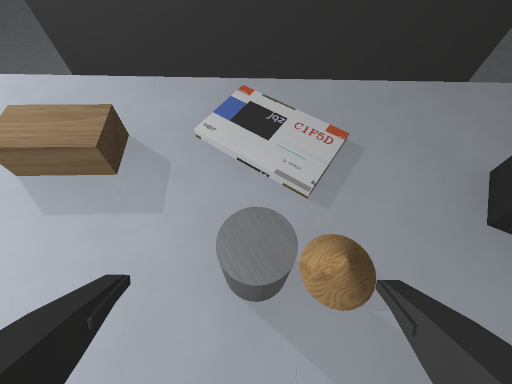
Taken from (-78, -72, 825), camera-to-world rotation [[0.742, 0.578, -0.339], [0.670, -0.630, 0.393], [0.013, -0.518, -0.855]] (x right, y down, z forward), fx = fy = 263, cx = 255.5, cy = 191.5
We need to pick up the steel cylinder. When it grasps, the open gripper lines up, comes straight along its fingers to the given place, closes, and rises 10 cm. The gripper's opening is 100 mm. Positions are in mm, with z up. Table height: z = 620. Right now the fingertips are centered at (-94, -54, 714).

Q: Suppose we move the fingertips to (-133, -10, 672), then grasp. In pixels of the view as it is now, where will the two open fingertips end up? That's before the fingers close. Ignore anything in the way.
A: (178, 203) and (329, 207)

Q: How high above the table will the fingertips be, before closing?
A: 52 mm

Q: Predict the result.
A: It slips out as the fingers close.

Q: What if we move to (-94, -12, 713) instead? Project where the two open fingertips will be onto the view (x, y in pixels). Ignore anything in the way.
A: (206, 213) and (417, 217)

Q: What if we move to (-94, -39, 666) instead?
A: (184, 279) and (354, 283)

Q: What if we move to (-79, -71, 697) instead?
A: (132, 345) and (369, 349)

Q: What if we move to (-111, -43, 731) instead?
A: (113, 218) and (368, 223)
